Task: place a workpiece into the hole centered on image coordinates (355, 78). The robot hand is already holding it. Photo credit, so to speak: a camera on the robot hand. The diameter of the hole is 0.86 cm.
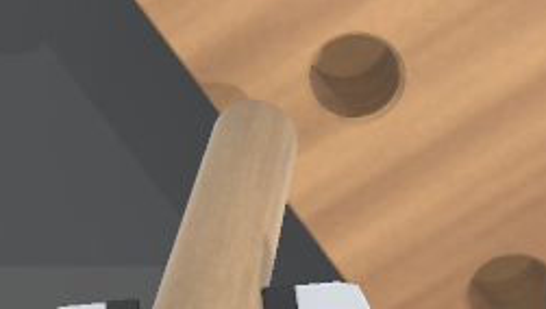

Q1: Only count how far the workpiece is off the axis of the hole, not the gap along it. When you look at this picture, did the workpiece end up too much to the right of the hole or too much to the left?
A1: left
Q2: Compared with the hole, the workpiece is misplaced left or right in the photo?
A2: Left
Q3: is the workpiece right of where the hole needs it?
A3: no
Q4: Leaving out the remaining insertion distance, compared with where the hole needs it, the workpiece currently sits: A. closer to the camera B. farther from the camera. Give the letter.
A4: B
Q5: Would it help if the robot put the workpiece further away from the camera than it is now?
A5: No
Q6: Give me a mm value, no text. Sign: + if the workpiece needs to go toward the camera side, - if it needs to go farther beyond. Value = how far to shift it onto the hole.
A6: 2.3
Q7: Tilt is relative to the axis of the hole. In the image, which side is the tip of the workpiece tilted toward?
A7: Right
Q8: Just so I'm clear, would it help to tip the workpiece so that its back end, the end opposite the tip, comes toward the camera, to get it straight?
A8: No
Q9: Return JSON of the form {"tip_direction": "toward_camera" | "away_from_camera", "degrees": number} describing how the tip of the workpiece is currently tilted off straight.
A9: {"tip_direction": "away_from_camera", "degrees": 6}
